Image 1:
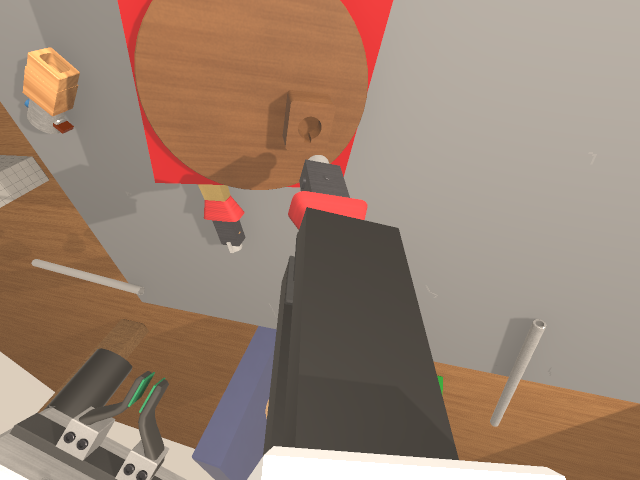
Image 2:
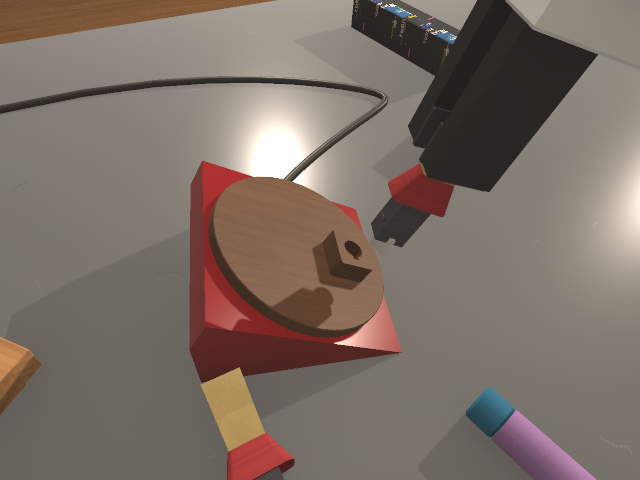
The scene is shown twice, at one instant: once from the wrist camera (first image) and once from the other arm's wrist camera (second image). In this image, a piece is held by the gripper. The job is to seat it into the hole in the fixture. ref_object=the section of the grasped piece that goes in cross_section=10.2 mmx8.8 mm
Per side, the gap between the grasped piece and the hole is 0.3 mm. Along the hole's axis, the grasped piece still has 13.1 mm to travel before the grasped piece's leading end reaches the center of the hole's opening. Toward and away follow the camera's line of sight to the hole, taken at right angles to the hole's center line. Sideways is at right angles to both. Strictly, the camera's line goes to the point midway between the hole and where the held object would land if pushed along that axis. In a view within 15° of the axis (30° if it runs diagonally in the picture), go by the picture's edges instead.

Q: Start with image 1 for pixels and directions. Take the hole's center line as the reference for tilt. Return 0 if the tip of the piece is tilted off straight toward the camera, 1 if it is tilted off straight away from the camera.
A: 1

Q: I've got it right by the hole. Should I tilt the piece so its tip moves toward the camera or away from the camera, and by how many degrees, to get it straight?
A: Tip toward the camera, 2°

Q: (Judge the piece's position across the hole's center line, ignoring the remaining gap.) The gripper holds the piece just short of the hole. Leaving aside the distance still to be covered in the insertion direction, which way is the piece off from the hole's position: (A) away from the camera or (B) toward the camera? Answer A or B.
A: A

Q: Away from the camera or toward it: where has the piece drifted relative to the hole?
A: Away from it
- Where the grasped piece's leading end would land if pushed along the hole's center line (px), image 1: [311, 146]

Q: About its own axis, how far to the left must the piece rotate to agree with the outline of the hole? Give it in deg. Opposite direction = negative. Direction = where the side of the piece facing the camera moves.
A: 6
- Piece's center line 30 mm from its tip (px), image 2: [421, 193]
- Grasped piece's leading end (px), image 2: [378, 244]
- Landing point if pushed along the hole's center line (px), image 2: [360, 263]
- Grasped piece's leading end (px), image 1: [317, 164]

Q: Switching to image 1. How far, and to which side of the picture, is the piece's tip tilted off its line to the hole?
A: 3° to the right
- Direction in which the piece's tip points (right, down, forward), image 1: [-0.13, -0.71, 0.69]
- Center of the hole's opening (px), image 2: [353, 248]
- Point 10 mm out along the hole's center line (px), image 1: [314, 141]
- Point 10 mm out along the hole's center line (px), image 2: [366, 234]
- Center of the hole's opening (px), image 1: [309, 128]
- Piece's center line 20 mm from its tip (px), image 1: [325, 197]

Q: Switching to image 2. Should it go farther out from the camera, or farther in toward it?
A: Farther out from the camera, 4 mm.

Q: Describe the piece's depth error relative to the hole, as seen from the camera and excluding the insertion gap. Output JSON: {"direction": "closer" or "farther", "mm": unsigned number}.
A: {"direction": "closer", "mm": 4}

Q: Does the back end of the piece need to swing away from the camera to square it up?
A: Yes

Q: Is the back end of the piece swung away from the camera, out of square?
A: No
